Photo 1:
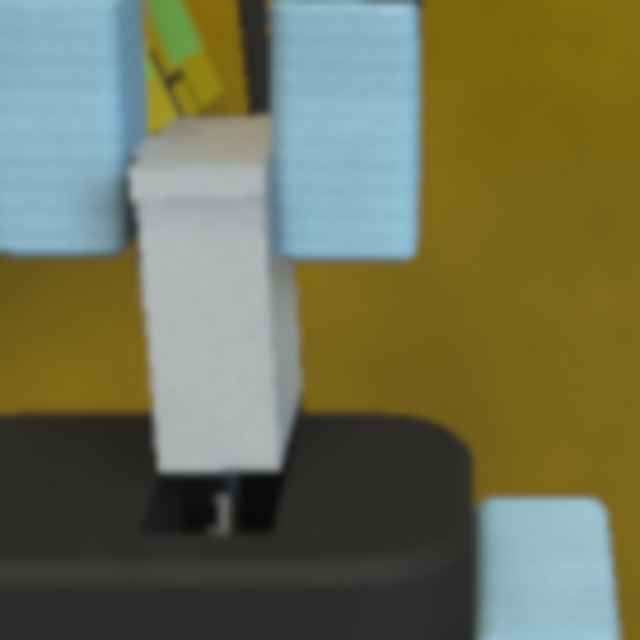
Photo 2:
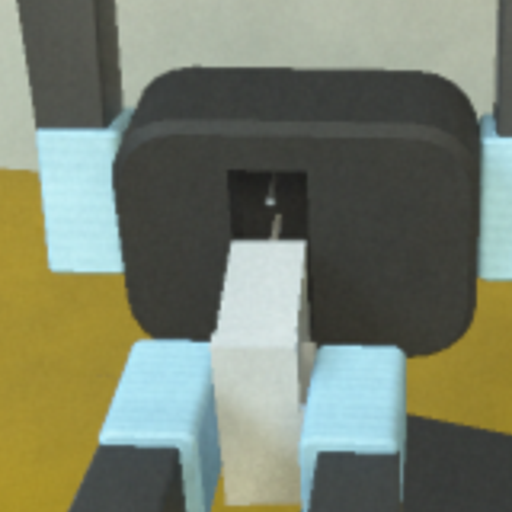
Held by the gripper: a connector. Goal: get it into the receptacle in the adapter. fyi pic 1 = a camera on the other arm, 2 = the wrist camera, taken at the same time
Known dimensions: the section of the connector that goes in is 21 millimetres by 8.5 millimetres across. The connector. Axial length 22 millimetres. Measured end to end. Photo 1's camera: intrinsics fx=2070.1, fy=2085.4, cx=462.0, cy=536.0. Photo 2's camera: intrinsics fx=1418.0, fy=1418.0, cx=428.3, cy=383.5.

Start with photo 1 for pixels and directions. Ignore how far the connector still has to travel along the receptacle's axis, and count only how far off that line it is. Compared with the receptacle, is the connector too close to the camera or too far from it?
Too far
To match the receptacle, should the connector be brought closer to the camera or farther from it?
Closer
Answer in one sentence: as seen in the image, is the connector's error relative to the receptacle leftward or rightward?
Its error is rightward.
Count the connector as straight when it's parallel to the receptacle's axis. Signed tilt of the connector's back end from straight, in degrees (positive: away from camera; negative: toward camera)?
+3°
